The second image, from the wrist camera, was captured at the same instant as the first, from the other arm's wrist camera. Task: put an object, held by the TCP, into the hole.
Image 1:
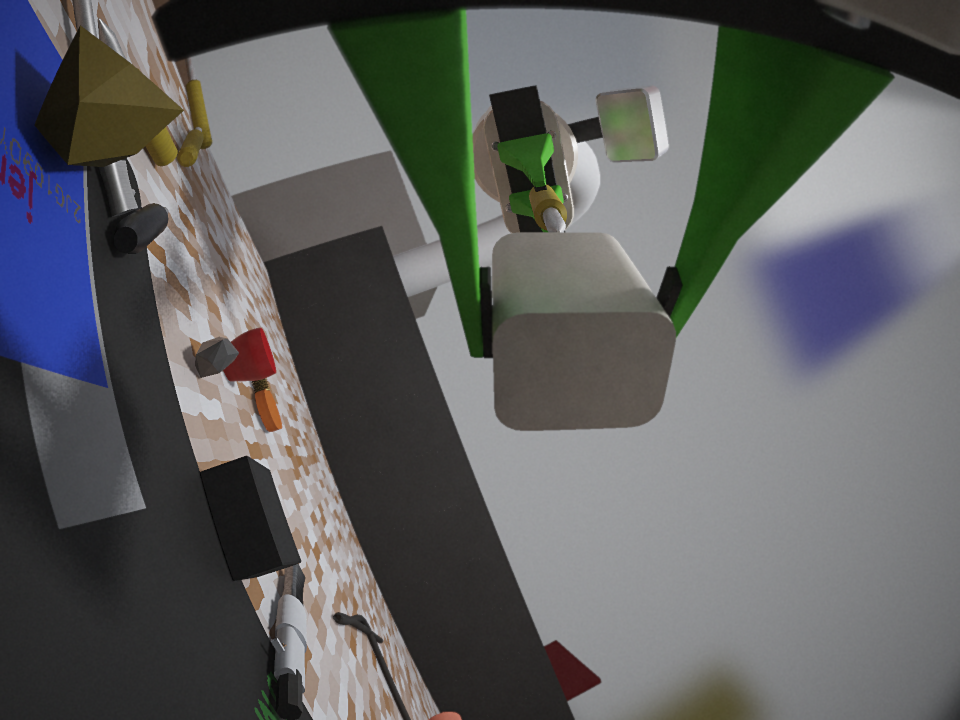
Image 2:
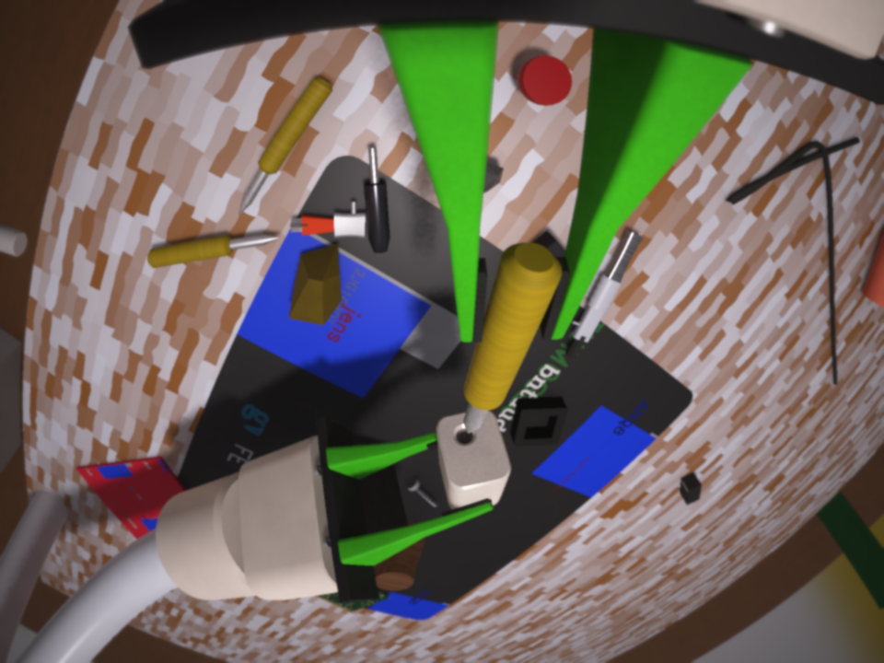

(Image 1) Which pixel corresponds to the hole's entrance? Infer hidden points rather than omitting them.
[533, 271]
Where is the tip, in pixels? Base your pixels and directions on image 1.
[558, 232]
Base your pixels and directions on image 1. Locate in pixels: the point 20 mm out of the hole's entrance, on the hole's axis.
[527, 242]
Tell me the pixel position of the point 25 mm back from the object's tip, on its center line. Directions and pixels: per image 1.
[551, 216]
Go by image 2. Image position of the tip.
[468, 431]
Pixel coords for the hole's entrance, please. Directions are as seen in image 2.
[464, 434]
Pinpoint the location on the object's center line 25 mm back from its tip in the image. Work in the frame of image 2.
[482, 396]
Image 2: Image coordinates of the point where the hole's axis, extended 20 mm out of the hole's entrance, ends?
[466, 412]
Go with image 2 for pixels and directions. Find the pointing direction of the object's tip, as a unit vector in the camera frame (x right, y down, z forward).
[-0.09, 0.56, 0.82]
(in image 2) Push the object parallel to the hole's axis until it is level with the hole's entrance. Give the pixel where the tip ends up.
[466, 457]
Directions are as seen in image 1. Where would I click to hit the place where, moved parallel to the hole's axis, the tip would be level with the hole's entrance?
[572, 265]
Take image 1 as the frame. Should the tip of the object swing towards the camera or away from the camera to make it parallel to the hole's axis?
Away
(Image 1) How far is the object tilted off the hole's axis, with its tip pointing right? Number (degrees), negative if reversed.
-0.2
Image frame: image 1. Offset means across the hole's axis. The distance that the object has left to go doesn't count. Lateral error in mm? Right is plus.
9.0 mm
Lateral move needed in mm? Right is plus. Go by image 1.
-9.0 mm
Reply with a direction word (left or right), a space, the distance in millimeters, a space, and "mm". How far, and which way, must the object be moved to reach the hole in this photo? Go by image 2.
left 1.3 mm
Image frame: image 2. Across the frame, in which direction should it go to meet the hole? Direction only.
left
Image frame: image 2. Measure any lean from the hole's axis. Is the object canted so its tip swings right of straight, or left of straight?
Left
